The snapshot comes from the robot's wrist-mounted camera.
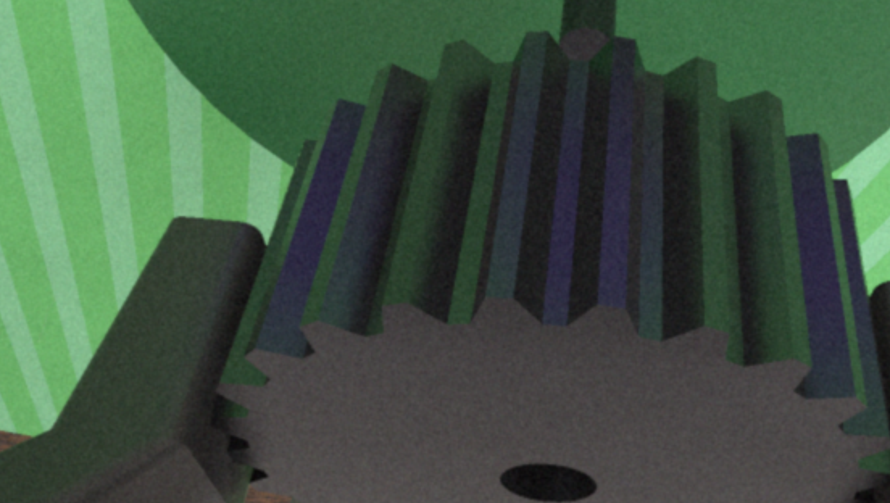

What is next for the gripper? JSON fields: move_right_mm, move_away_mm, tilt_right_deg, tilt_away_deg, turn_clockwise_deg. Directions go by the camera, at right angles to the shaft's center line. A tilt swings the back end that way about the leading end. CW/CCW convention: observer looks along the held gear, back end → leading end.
{"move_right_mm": 0.0, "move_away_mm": 0.2, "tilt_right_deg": 0, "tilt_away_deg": 0, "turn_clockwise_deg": 0}
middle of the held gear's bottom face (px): [568, 251]
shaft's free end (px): [586, 51]
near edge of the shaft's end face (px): [588, 28]
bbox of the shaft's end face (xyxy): [558, 28, 614, 72]
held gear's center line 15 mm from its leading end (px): [556, 393]
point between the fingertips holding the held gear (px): [562, 310]
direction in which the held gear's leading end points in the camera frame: [0.08, -0.79, 0.61]
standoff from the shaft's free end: 29 mm
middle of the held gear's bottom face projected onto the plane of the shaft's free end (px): [585, 49]
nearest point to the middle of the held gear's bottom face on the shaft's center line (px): [569, 253]
